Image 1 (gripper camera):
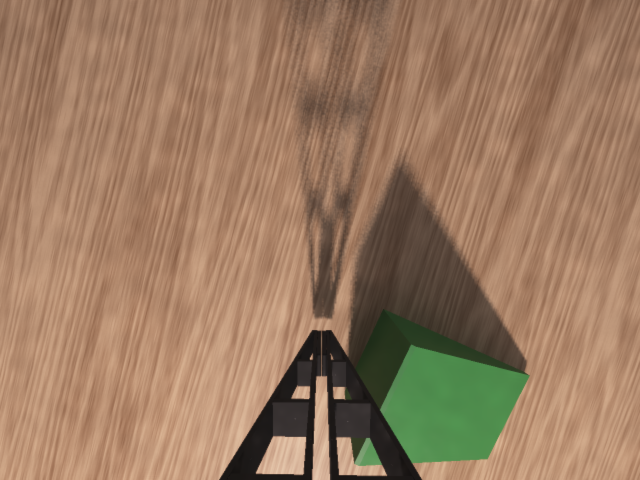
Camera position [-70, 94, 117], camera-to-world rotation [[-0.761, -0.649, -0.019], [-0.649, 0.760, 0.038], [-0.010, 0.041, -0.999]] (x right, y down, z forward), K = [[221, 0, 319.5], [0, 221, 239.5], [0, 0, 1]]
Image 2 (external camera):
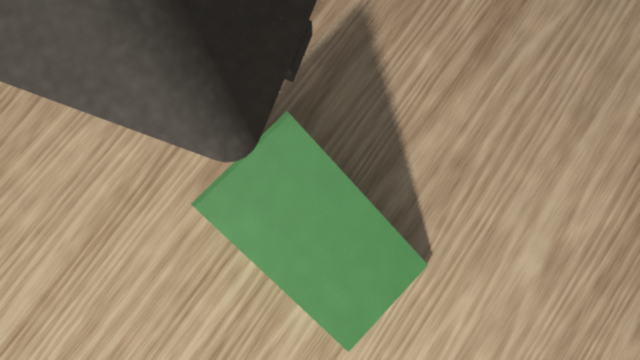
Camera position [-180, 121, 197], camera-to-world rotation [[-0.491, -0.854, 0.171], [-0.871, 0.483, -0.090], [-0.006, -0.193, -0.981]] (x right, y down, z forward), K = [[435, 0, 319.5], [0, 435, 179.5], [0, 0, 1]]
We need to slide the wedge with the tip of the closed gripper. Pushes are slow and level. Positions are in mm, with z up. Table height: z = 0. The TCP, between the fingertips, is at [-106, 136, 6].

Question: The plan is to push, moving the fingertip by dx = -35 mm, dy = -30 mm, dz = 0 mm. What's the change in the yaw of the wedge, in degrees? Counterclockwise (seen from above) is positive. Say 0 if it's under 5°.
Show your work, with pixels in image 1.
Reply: The push goes from [321, 339] to [412, 339].
In image 1, it goes mostly right.
The center of mass is at [424, 390]. Projected to the push's height, it's at [419, 381].
The push's line passes above the center of mass.
Pushing right, above the center of mass, turns it clockwise.
Answer: -28
